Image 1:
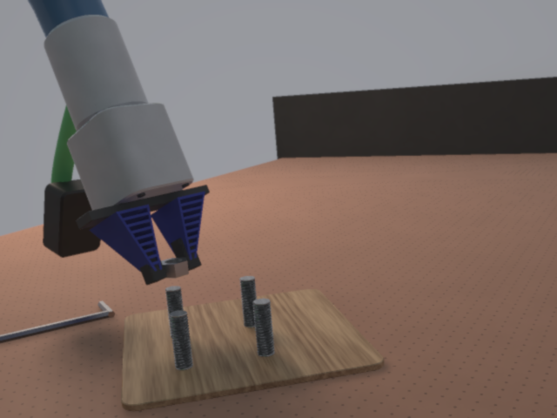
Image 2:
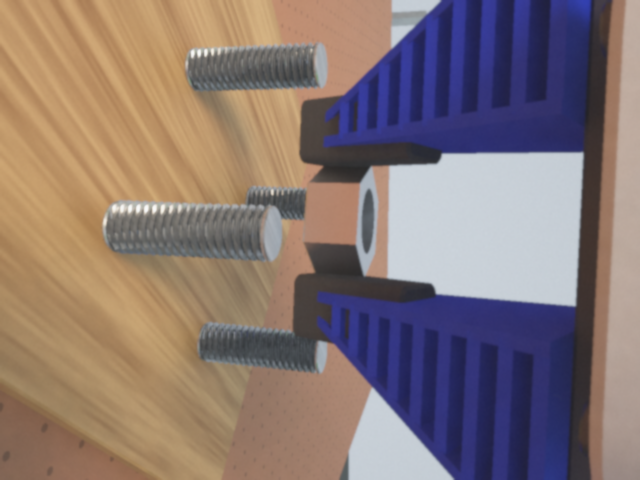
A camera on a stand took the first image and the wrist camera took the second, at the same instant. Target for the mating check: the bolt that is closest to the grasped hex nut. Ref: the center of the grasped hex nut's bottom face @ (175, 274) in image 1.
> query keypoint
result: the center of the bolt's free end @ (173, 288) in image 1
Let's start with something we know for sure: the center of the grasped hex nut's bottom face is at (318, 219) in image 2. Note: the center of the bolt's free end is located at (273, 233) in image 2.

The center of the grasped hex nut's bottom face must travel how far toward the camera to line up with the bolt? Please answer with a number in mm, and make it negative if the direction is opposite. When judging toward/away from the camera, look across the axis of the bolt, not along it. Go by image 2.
-0.1
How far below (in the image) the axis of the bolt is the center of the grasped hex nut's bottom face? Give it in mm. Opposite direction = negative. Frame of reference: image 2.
-2.8
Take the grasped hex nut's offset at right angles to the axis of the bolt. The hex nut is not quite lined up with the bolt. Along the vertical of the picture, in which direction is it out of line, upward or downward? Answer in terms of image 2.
Upward
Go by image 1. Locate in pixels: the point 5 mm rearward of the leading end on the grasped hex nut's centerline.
(174, 266)
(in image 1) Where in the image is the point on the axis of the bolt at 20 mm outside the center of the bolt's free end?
(169, 256)
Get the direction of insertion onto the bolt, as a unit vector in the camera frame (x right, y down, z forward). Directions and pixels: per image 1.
[0.08, 0.98, 0.18]
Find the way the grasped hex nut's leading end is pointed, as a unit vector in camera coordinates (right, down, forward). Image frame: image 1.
[0.10, 0.98, 0.17]
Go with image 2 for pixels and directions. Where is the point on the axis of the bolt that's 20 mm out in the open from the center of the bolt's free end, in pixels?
(390, 239)
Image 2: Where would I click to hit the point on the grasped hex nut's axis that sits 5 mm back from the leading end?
(347, 220)
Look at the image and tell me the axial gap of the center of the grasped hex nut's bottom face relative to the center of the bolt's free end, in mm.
7.8 mm
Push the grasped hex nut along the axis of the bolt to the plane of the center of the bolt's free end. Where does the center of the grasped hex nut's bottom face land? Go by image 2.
(274, 217)
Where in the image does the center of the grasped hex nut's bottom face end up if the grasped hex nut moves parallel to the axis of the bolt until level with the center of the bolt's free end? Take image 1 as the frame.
(176, 286)
